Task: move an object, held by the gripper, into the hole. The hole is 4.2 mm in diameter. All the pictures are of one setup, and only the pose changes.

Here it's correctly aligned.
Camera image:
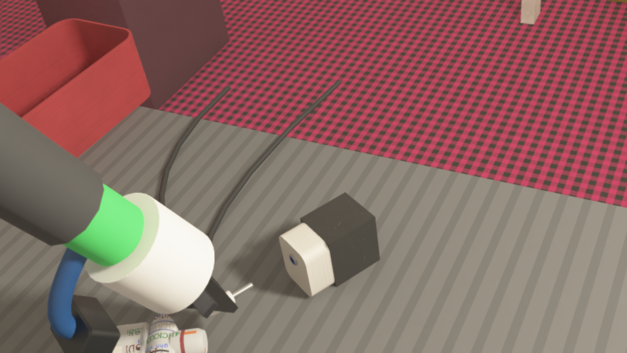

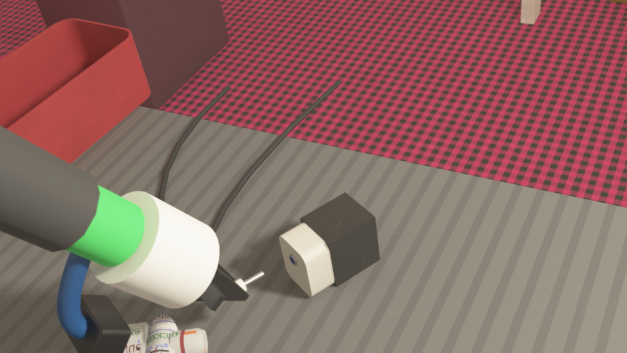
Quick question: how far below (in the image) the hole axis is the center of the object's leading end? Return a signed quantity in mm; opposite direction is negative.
-3.0
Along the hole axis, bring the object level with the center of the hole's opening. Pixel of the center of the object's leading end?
[290, 256]

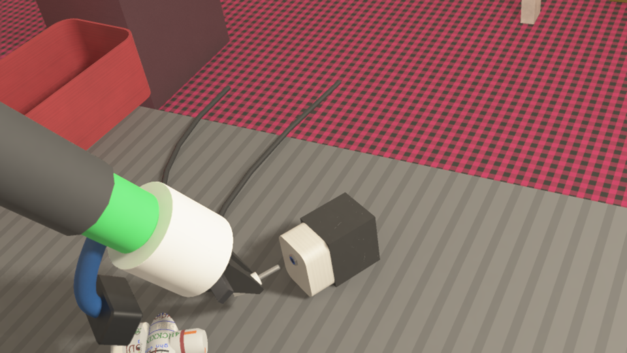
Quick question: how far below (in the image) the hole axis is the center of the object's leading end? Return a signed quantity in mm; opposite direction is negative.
-1.2
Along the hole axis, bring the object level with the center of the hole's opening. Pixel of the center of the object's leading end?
[291, 259]

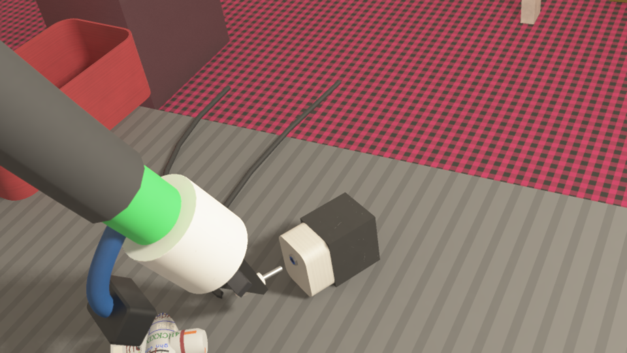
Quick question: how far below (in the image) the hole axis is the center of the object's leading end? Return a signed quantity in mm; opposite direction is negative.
0.7
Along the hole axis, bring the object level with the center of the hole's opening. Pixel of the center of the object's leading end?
[292, 261]

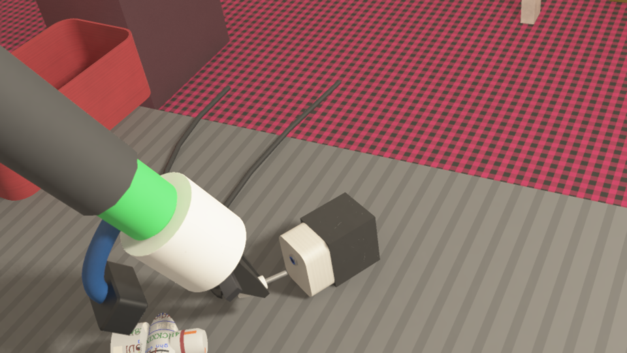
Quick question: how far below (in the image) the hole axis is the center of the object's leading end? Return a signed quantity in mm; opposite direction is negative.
5.6
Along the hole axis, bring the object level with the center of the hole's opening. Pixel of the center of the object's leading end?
[296, 266]

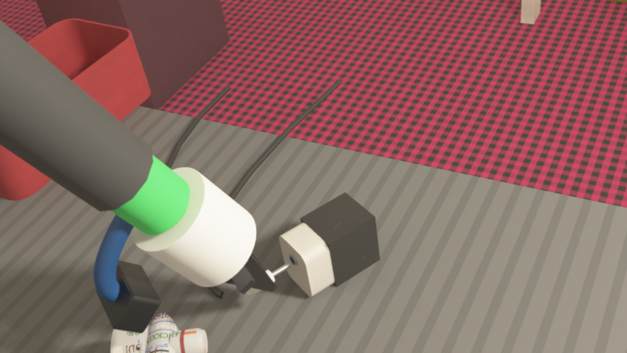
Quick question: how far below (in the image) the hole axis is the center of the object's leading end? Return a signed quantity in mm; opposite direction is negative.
1.6
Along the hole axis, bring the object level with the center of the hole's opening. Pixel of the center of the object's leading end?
[293, 262]

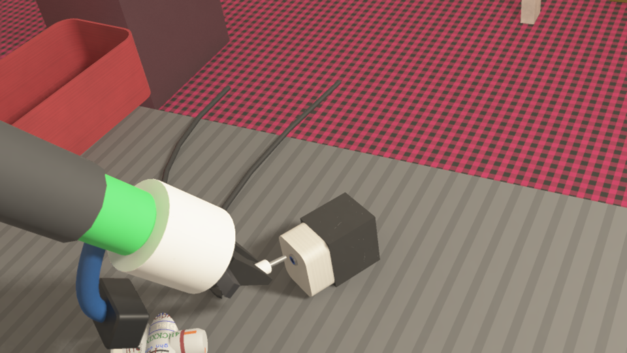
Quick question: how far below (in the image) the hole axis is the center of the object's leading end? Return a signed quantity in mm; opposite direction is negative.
-4.7
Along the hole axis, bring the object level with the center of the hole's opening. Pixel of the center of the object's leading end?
[290, 254]

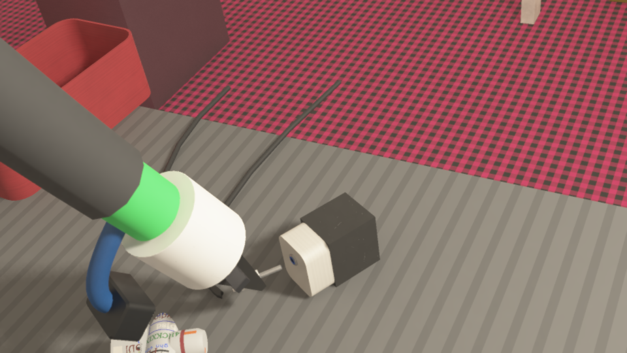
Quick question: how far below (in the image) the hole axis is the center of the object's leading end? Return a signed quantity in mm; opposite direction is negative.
0.0
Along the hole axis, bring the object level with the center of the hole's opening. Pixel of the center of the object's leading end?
[292, 260]
